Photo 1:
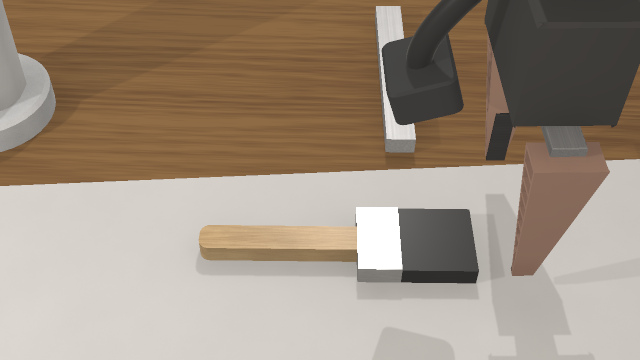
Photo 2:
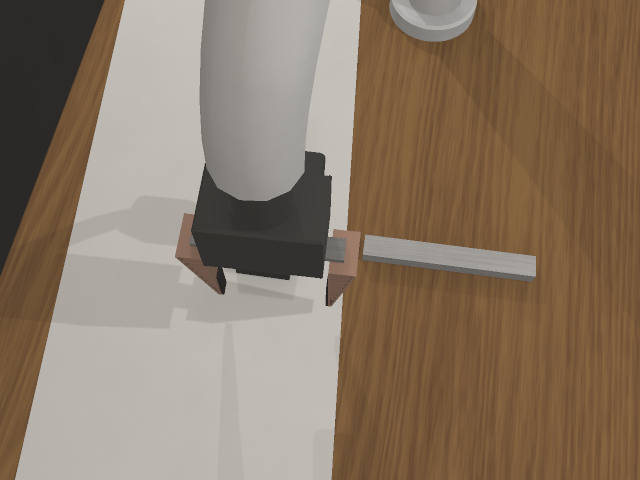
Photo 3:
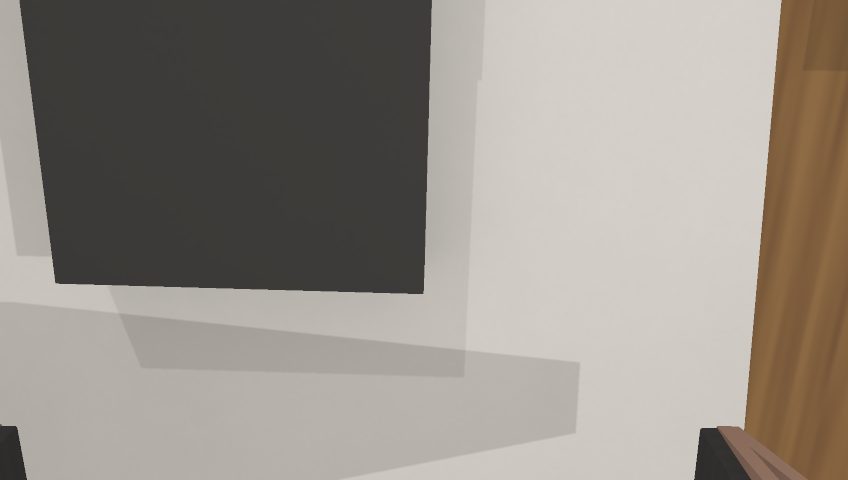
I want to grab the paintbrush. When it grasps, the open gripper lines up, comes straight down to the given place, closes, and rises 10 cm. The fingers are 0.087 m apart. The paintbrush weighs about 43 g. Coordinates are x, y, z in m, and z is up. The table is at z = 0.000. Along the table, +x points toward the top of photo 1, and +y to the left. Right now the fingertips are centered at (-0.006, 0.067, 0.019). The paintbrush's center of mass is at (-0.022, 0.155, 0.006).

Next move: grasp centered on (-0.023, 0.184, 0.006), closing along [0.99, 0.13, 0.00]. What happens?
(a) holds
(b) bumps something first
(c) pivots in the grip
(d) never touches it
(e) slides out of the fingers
a
